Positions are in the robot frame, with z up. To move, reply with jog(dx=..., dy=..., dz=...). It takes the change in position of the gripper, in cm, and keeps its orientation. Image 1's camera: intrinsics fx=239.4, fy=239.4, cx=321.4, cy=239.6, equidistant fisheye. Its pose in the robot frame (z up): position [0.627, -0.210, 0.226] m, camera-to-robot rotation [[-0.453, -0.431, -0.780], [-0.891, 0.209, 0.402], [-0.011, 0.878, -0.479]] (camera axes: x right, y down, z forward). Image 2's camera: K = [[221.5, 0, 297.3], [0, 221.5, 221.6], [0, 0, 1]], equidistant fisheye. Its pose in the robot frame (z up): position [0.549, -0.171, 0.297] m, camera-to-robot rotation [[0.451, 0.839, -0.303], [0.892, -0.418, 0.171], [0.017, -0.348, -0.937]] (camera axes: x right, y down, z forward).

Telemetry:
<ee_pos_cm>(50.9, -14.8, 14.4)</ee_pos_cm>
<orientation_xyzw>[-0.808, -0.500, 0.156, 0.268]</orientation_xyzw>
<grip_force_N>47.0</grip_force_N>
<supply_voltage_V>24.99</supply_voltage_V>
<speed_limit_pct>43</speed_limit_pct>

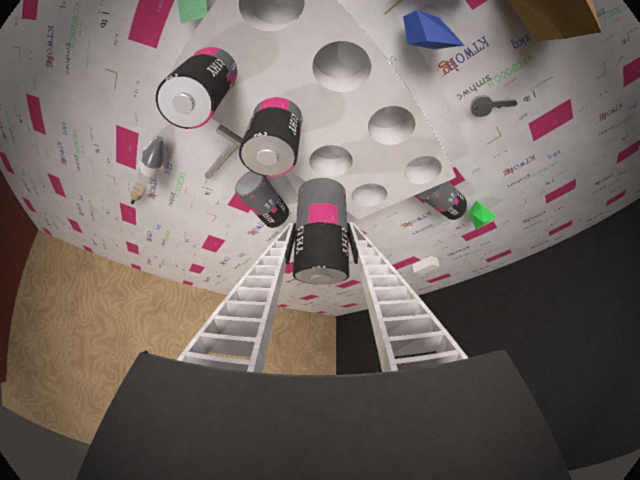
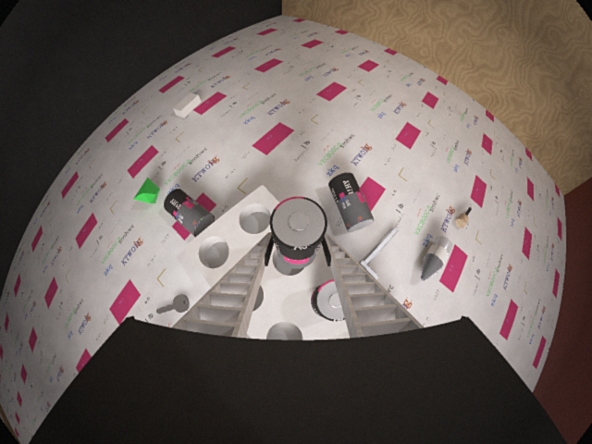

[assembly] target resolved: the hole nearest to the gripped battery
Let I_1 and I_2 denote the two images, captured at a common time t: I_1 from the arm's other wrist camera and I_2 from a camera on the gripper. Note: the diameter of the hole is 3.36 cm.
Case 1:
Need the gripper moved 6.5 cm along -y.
jog(dx=0.0, dy=-6.5, dz=0.0)
